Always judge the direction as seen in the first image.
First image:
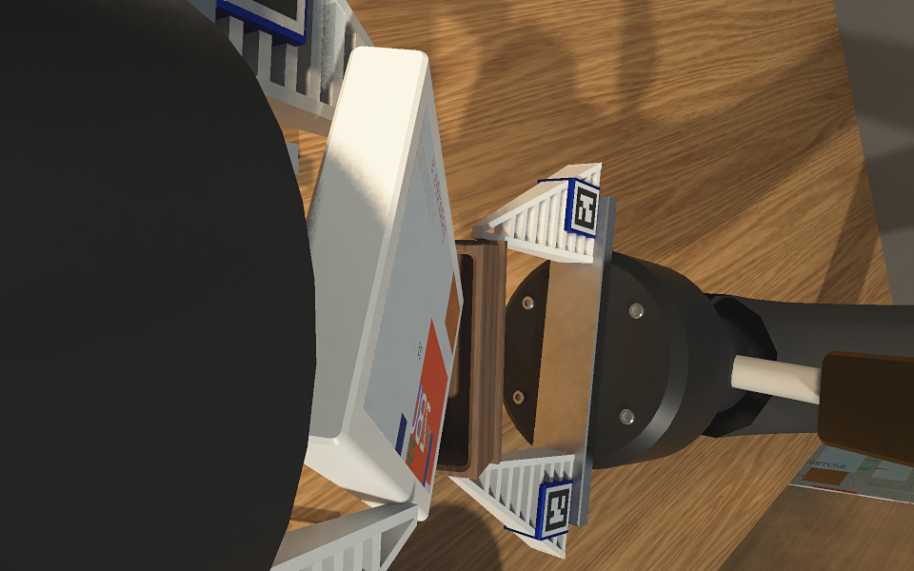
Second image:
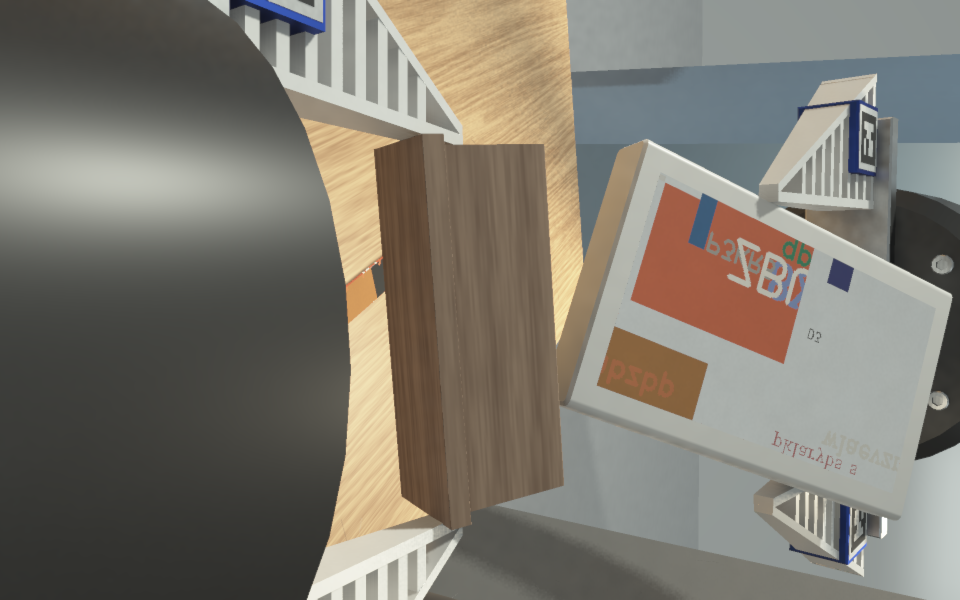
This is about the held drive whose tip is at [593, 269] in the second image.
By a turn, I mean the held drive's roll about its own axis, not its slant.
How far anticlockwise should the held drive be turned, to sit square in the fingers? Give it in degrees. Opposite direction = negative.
5
